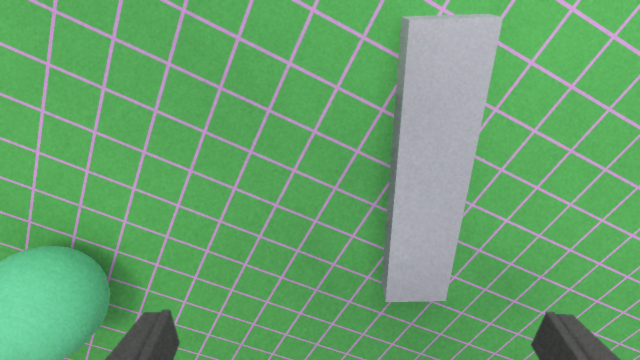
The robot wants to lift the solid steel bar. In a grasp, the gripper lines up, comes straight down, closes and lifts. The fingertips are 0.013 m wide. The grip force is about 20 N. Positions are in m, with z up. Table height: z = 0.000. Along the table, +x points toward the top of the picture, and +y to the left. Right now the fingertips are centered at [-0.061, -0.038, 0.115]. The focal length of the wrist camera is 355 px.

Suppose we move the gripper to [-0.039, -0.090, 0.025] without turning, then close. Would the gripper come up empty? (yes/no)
yes

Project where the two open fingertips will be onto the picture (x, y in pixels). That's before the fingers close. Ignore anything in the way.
[354, 121] and [560, 123]

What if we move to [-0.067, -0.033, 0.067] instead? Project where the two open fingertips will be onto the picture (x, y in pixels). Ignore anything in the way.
[208, 231] and [450, 232]

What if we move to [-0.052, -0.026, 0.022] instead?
[215, 145] and [411, 147]

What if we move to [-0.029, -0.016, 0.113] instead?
[45, 218] and [472, 221]

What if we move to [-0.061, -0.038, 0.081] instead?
[210, 242] and [484, 244]

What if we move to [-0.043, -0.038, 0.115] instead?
[160, 273] and [560, 275]
